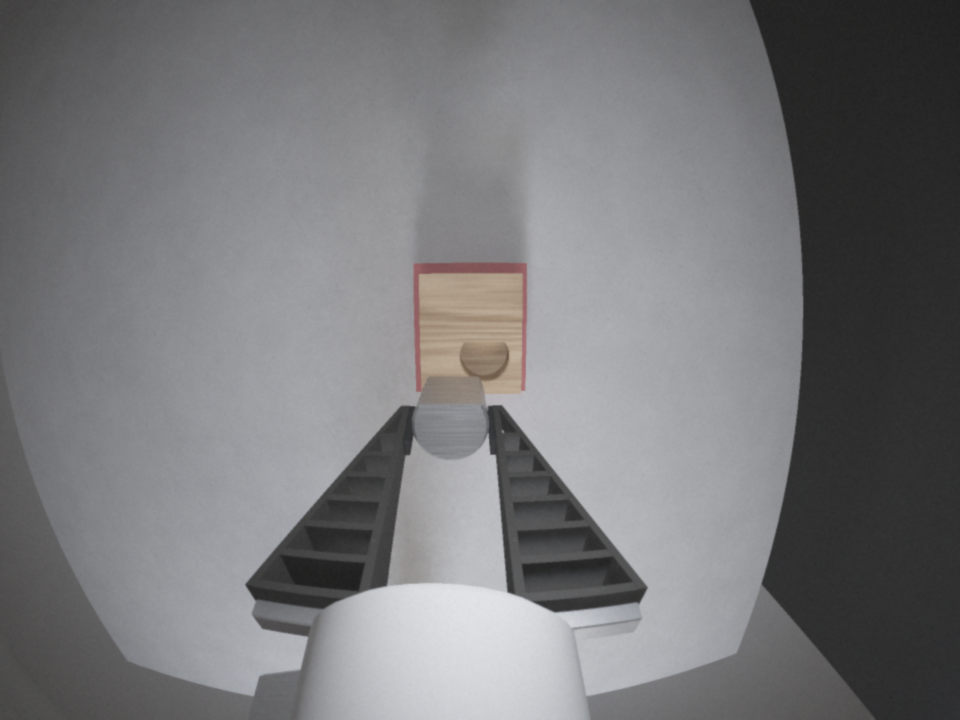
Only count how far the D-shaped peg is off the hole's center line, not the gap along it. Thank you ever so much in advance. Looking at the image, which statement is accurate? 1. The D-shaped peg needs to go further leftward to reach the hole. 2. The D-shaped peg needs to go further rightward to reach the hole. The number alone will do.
2
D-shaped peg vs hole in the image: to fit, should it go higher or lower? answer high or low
high
